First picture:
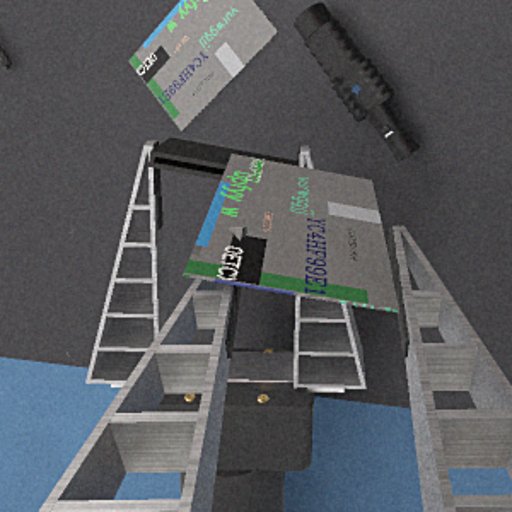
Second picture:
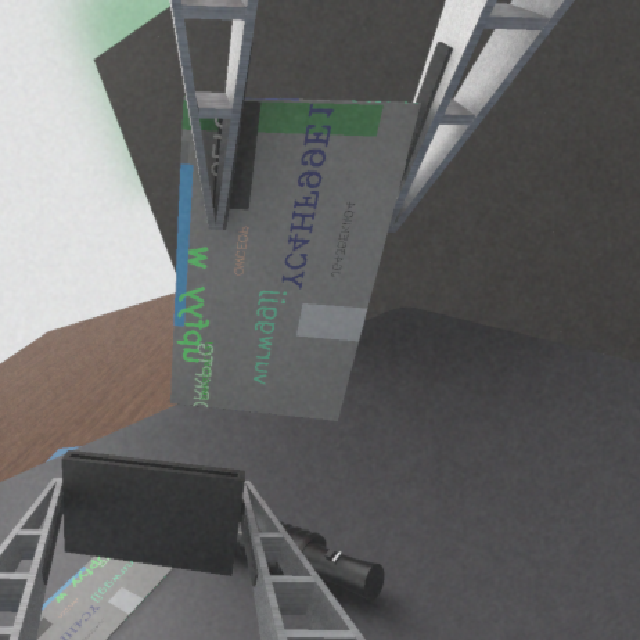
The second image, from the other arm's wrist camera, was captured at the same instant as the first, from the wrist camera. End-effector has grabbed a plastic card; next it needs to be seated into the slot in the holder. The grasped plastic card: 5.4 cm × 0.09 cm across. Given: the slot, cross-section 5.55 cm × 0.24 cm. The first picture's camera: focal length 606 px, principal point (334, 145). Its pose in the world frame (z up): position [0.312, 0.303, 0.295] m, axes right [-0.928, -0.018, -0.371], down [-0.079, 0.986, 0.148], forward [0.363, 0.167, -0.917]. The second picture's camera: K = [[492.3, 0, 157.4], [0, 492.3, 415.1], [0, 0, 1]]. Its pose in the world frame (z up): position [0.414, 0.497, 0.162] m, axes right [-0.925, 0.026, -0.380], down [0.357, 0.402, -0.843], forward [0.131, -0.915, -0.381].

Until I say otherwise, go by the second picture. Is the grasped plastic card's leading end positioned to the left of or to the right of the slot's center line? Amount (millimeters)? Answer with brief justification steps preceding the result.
Leading end at (252, 411), slot at (152, 464)
Gap along the axis ≈ 17.8 mm
Pushed straight in, it lands at (245, 459)
Its miss has a component of 91.9 px right
Scale that way ≈ 3.0 px/mm
Offset = 91.9 / 3.0 = 30.6 mm
Answer: Right, 30.6 mm

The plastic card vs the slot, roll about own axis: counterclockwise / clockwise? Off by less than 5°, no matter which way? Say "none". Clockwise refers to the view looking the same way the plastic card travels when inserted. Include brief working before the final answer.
Across its leading end, its midline runs from (174, 403) to (332, 420)
Matched to the slot, that would run from (174, 403) to (332, 420)
So it's rolled about 0°
Answer: none

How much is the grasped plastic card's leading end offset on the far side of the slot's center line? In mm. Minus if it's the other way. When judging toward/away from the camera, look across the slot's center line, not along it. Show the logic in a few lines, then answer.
The second picture: leading end at (252, 411), slot at (152, 464)
The first picture: leading end at (302, 168), slot at (223, 172)
Let g be the gap along the axis, d the offset away from the second picture's camera, and s the offset to the right in the second picture
s ≈ 30.6 mm
In the second picture it looks 18.9 mm out along the axis: 0.88 g + 0.48 d - 0.05 s = 18.9
In the first picture it looks -16.3 mm out along the axis: 0.23 g - 0.9 d - 0.37 s = -16.3
Solving: g = 17.7 mm, d = 10.1 mm
Answer: 10.1

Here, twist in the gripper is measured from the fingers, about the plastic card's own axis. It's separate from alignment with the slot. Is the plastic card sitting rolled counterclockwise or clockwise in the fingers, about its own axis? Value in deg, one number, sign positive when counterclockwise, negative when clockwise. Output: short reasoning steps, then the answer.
Across its leading end, its midline runs from (174, 403) to (332, 420)
Square in the fingers, that would run from (174, 411) to (329, 411)
So it's rolled about 11° clockwise
Answer: -11

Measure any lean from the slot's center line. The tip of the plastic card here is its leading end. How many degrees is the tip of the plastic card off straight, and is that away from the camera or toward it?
10°, away from the camera

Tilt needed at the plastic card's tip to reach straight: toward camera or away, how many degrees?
Toward, 10°

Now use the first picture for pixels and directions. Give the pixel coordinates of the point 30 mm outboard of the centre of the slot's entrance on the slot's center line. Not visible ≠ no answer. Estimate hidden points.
(213, 189)

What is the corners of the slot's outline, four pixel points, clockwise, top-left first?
(155, 156), (291, 181), (290, 187), (154, 162)

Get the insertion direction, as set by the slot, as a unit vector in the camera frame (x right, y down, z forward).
[-0.06, -0.16, 0.99]

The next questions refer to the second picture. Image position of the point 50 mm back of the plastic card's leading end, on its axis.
(275, 256)

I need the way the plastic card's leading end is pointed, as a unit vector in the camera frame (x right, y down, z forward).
[-0.02, 0.84, 0.54]

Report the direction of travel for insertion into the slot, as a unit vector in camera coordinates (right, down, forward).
[-0.05, 0.92, 0.39]

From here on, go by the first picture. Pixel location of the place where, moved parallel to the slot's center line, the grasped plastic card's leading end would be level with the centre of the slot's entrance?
(302, 159)
